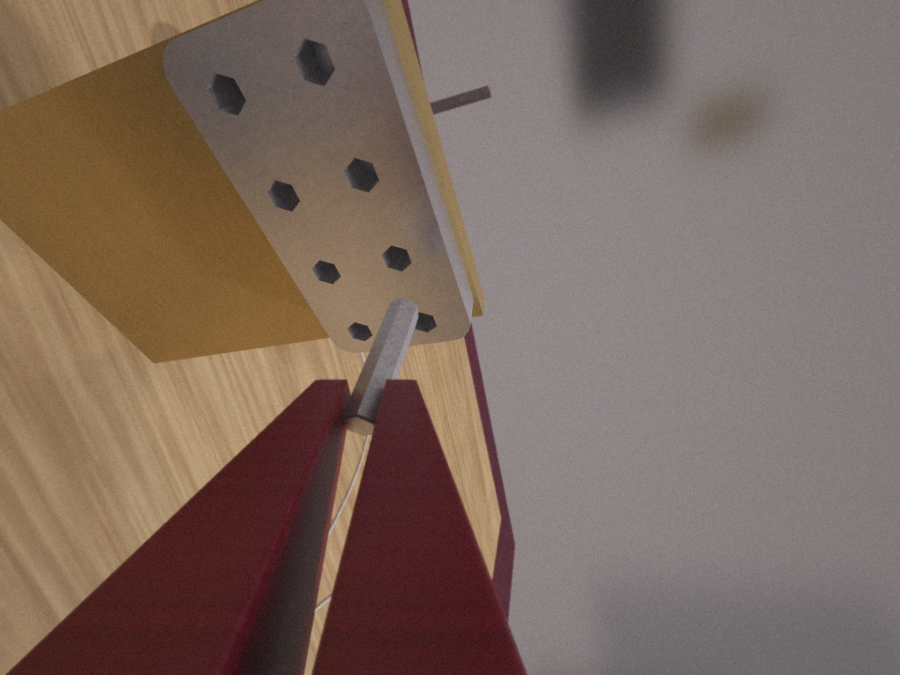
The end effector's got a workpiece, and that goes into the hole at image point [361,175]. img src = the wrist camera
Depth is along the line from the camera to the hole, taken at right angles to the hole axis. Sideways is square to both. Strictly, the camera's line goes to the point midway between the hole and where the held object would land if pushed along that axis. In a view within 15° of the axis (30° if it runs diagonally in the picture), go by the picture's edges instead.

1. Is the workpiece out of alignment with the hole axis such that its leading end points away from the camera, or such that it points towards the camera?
towards
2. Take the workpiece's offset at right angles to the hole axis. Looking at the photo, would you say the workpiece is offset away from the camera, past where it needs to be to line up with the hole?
Yes
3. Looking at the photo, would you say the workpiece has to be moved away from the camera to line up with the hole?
No
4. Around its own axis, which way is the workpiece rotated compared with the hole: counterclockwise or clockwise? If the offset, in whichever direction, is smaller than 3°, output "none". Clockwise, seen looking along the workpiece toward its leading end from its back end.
clockwise
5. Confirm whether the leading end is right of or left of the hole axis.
right
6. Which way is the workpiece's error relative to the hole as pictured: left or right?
Right
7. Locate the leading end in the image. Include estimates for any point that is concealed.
(405, 308)
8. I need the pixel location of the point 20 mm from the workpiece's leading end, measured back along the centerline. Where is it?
(384, 362)
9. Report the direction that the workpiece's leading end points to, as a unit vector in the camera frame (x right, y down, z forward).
[0.17, -0.71, 0.69]
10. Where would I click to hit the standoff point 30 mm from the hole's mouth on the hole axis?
(321, 230)
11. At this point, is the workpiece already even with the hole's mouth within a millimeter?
no
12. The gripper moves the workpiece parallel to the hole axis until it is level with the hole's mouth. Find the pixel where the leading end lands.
(416, 274)
